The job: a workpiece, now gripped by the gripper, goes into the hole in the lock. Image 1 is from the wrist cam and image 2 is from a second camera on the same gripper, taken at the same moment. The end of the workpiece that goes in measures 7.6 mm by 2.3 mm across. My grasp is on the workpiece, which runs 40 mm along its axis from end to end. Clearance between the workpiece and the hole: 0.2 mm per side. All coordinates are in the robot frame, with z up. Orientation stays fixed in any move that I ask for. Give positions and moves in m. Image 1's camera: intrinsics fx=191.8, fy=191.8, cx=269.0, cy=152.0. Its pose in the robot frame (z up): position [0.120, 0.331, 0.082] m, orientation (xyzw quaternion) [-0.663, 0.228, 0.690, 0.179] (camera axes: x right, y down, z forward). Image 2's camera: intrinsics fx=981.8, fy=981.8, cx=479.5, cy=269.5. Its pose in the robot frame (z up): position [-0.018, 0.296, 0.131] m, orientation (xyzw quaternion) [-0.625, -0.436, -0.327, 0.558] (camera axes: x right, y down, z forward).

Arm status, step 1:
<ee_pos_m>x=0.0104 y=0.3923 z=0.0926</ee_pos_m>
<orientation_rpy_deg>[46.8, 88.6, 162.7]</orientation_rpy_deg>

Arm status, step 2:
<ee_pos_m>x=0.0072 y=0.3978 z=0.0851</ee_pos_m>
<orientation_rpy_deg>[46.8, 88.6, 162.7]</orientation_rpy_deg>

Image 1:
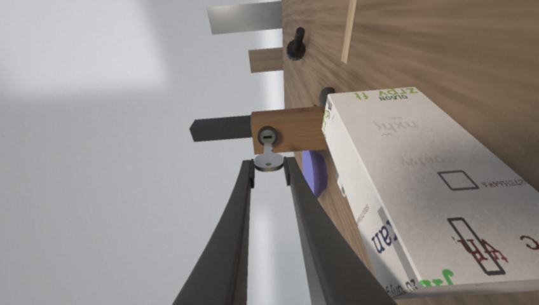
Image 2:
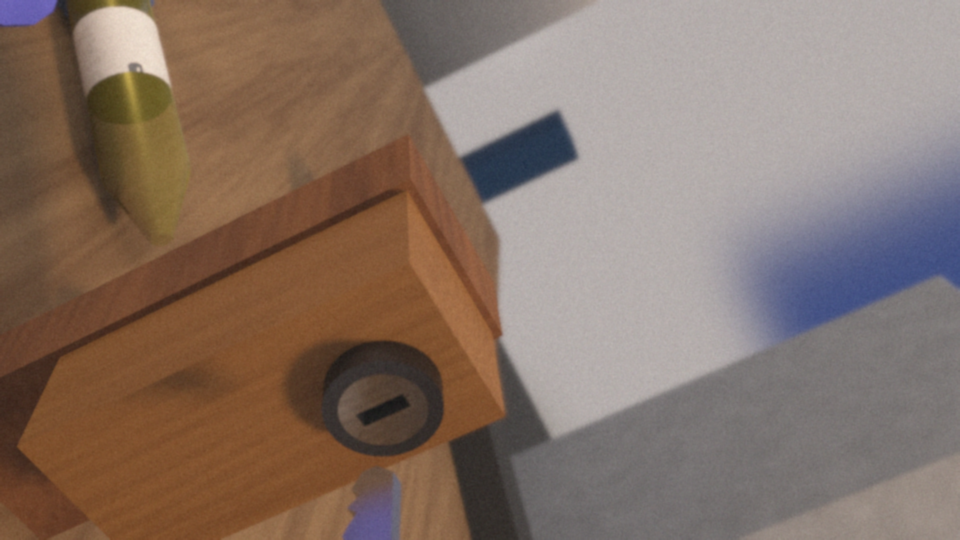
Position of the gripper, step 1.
x=0.0104 y=0.3923 z=0.0926
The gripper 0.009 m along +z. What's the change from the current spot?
x=0.0000 y=0.0000 z=0.0090
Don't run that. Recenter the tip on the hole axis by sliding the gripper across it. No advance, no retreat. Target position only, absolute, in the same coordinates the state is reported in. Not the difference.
x=0.0080 y=0.3983 z=0.0861
